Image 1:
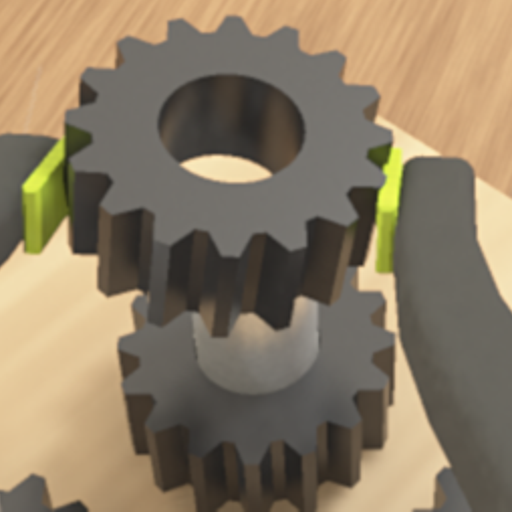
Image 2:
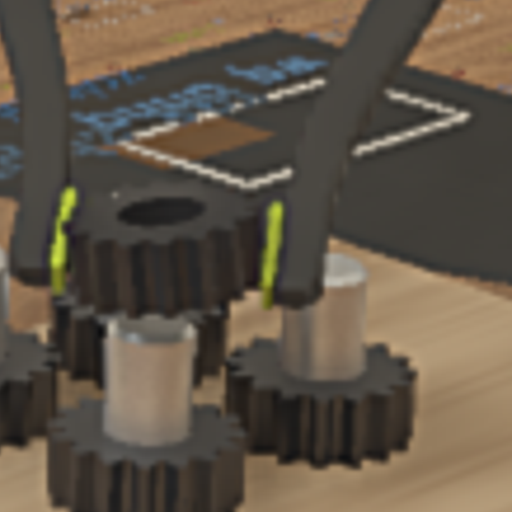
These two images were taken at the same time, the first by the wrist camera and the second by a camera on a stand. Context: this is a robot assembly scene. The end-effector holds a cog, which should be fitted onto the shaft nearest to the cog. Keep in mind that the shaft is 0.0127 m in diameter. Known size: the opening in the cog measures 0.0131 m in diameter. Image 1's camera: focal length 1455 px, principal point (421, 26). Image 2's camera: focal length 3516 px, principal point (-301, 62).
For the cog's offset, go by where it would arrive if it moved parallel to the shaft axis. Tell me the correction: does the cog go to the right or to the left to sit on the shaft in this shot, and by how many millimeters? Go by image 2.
To the left, 2 millimeters
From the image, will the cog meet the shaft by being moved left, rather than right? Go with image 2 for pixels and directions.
Yes
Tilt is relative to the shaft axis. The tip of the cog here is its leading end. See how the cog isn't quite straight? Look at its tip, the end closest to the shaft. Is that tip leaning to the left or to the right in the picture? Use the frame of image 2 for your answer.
Right
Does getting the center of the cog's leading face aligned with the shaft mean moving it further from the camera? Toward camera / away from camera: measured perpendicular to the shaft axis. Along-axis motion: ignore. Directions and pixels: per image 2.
No
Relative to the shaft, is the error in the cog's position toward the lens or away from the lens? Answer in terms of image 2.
Away from the lens
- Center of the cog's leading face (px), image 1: (221, 208)
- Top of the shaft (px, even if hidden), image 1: (250, 237)
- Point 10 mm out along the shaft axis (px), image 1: (245, 167)
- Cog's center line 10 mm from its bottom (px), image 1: (231, 135)
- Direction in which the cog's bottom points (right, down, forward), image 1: [-0.17, 0.73, 0.66]
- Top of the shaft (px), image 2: (151, 323)
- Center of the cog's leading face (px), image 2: (169, 284)
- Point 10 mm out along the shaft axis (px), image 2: (153, 258)
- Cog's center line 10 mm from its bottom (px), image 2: (161, 219)
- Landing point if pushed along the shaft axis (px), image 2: (167, 321)
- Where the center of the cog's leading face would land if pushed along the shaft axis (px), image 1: (225, 247)
